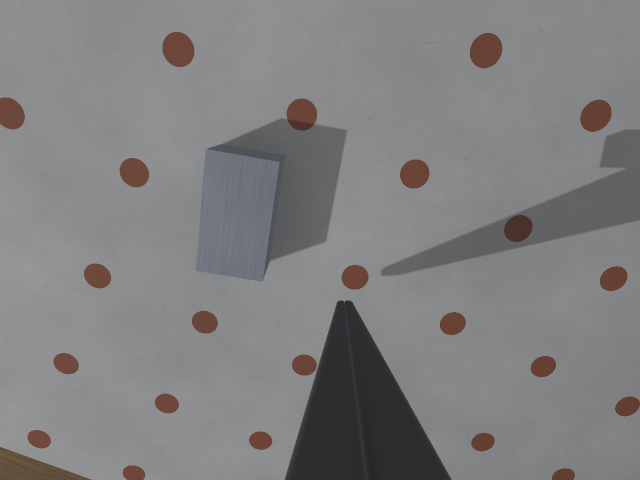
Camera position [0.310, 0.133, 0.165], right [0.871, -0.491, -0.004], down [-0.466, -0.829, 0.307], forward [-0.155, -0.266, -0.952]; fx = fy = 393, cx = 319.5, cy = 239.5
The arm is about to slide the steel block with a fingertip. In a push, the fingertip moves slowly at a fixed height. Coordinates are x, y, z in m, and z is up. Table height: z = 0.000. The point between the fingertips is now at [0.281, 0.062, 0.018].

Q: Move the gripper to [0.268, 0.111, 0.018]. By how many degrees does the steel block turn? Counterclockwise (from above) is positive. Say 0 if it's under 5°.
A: 0

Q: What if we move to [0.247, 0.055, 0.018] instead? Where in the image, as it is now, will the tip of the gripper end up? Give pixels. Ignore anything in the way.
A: [282, 351]

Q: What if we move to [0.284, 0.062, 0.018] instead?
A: [349, 301]
